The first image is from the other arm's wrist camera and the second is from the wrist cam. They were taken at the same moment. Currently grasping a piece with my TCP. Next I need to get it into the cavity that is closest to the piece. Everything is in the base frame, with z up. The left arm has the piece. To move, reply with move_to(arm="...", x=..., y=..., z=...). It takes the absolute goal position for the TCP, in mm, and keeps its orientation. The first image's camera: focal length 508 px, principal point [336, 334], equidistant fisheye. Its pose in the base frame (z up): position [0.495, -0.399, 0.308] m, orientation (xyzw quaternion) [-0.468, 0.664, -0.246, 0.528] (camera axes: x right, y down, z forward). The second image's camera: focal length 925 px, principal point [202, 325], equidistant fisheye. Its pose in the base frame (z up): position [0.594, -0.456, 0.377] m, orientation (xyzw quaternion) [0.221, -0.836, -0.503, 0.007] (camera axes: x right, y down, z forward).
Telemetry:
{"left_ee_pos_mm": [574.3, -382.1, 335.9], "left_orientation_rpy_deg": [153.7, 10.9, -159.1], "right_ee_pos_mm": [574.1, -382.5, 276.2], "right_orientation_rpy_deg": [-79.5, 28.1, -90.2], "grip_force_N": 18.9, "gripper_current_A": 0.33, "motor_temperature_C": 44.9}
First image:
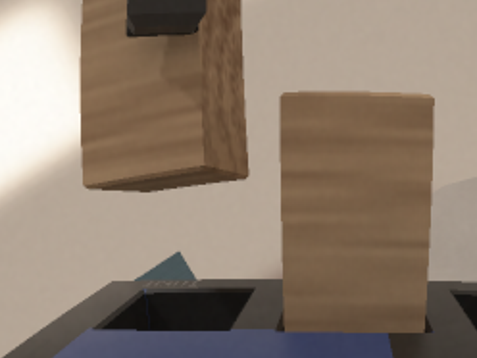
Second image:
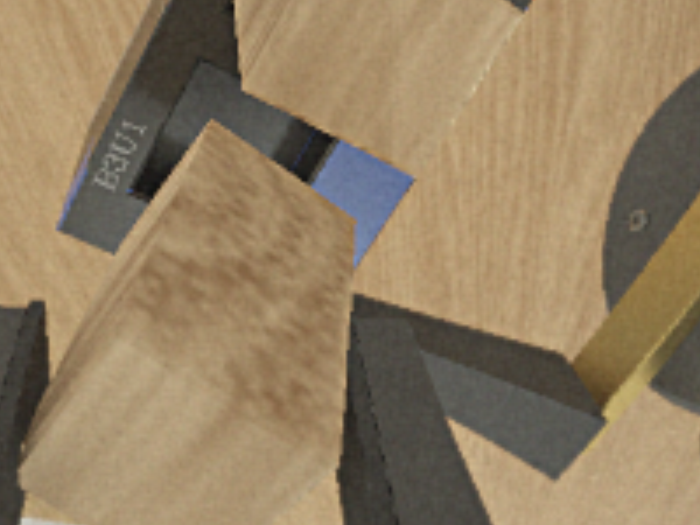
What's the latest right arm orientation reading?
[-79.5, 28.1, -90.2]
